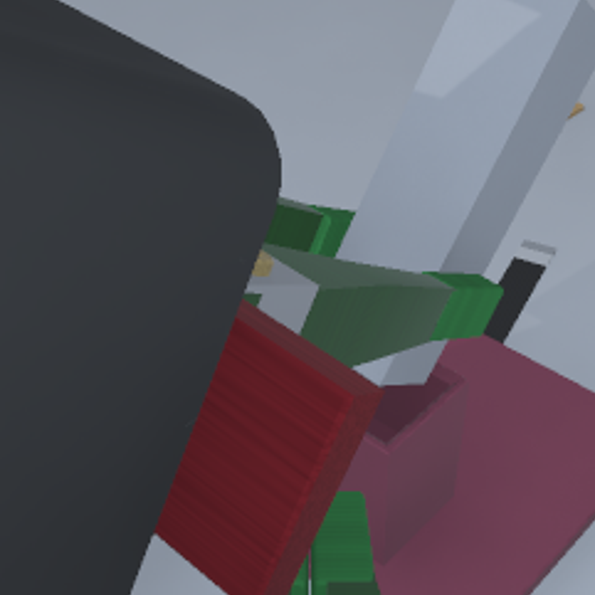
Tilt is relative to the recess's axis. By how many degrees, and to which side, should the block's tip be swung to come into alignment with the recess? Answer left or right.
25 degrees, right

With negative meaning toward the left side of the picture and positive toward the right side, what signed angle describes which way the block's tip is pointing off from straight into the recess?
-25°

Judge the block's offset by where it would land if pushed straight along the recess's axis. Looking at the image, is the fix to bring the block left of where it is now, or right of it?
The fix is to bring it right.

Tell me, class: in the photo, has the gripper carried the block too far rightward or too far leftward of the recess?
It has carried it too far leftward.

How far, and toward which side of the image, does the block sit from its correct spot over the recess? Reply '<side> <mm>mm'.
left 3.5mm

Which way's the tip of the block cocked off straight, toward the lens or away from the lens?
Toward
